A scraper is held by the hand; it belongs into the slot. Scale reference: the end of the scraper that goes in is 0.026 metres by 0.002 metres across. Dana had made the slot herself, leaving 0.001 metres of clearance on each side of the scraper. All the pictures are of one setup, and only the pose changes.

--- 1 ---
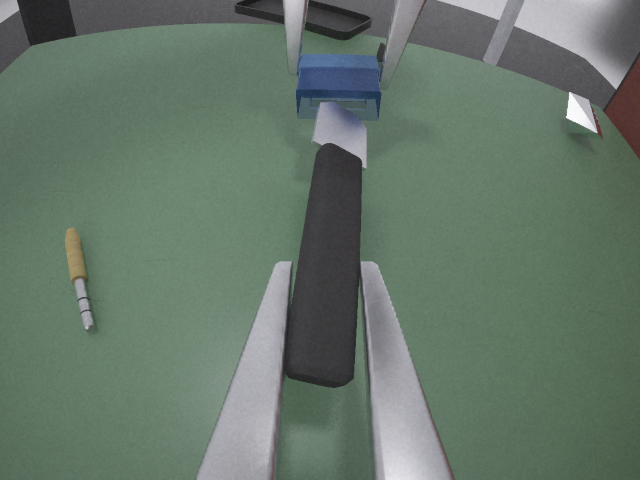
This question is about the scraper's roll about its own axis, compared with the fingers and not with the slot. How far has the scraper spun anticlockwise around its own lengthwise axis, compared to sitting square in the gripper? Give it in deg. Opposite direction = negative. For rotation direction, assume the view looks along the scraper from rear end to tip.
-31
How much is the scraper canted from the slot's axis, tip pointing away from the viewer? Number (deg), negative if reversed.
2
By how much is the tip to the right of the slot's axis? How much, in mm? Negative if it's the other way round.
2.7
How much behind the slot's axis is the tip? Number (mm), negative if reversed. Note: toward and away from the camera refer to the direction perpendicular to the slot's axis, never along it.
0.5
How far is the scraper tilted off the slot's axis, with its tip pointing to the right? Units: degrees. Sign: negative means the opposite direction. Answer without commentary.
3
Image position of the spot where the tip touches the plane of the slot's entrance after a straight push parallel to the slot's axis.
(343, 106)
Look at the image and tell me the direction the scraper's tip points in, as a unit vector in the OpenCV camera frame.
[0.10, -0.79, 0.60]

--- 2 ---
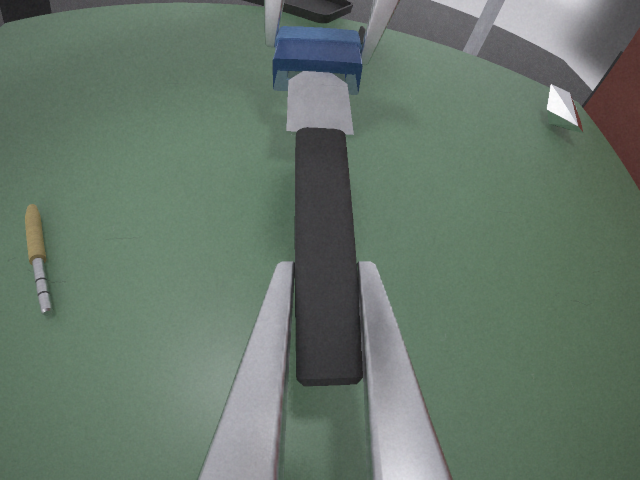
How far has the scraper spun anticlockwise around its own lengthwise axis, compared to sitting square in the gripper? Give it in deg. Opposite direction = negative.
-8
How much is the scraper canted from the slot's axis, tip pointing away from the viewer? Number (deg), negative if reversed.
-10
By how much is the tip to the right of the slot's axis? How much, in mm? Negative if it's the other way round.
0.3
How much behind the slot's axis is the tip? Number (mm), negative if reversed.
-4.7
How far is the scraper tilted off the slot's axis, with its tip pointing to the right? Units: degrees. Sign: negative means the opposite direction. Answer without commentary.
-3
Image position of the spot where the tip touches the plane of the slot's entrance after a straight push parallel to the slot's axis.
(317, 68)
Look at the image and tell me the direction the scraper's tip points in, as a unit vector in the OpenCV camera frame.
[-0.03, -0.91, 0.41]

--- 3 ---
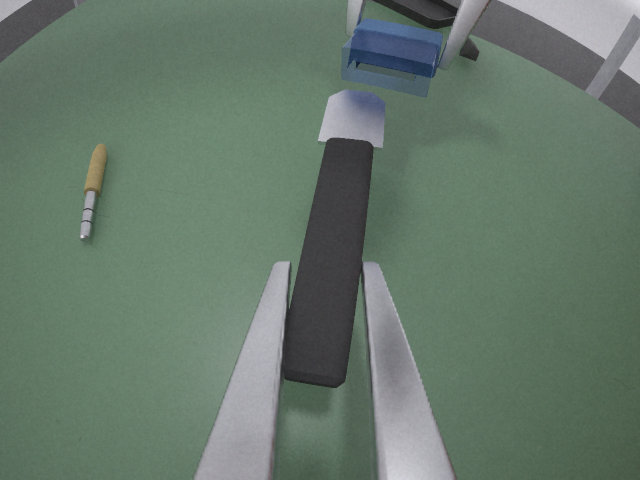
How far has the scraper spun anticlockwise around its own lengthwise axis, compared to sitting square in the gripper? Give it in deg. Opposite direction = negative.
1
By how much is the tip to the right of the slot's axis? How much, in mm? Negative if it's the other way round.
-6.3
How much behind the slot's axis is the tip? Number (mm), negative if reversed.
14.8
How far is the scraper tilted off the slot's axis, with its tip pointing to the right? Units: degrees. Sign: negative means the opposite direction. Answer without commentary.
-12
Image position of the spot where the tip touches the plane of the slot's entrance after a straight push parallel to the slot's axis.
(360, 88)
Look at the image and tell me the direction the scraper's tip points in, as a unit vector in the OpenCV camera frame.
[0.16, -0.85, 0.50]

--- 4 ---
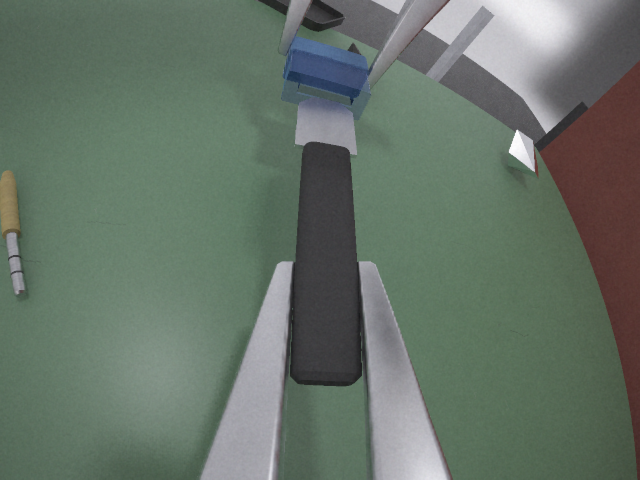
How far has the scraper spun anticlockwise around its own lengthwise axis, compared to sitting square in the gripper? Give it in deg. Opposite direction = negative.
-14
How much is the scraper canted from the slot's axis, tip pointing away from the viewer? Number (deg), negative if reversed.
0
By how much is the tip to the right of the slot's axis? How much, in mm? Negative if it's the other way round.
-0.1
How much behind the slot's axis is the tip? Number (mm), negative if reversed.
0.8
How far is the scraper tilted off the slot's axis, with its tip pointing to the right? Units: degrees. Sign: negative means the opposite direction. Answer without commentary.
0
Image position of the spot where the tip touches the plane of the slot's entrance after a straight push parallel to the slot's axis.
(325, 97)
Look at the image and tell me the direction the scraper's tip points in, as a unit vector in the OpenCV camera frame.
[0.01, -0.83, 0.56]

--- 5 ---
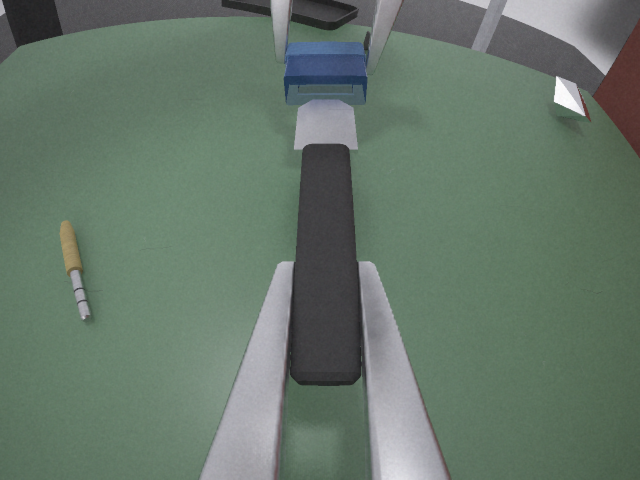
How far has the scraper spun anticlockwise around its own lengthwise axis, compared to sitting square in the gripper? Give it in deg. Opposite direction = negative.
0
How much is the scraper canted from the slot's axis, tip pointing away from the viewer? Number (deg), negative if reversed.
0
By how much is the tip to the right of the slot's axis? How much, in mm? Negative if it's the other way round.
0.0
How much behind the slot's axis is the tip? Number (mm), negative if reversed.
0.0
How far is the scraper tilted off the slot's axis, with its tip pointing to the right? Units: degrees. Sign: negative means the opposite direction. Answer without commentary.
0
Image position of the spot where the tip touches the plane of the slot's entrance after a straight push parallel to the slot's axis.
(325, 90)
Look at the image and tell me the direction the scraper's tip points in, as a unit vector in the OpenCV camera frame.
[0.01, -0.83, 0.56]

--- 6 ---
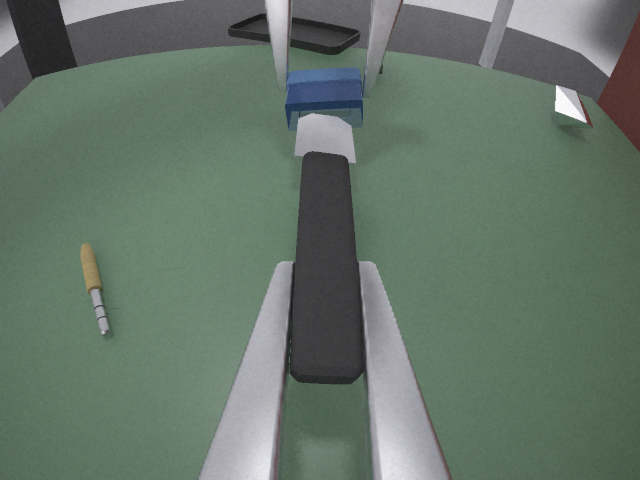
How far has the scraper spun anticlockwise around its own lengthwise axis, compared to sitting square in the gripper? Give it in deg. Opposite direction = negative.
-9
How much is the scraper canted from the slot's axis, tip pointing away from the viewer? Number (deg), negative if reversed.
2
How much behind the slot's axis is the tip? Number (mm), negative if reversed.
-7.0
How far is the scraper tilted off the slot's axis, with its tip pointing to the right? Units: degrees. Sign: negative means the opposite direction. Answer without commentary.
-1
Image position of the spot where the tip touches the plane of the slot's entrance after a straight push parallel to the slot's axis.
(324, 104)
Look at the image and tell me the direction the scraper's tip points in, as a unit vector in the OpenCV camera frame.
[0.01, -0.77, 0.64]

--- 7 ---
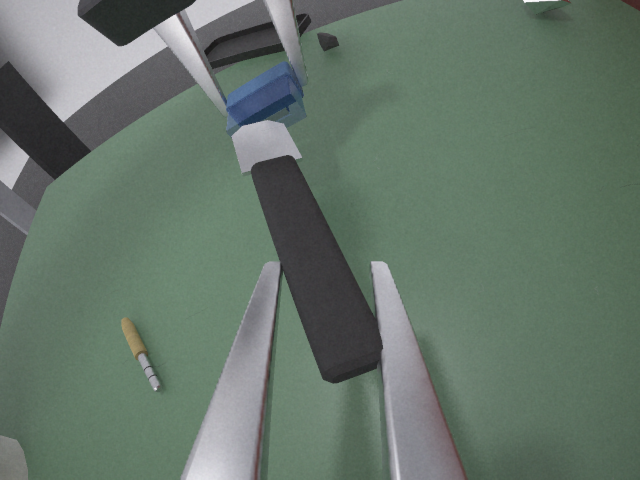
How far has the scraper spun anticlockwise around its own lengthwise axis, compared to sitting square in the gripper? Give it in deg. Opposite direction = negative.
1
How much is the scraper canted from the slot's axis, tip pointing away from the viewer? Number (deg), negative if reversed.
4
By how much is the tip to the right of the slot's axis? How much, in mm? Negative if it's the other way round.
-5.6
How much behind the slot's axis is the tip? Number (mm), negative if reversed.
-8.1
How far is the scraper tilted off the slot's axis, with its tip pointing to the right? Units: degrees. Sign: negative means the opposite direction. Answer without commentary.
-10
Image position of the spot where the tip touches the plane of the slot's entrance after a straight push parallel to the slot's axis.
(254, 111)
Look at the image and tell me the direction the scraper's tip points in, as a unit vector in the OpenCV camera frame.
[-0.33, -0.72, 0.61]
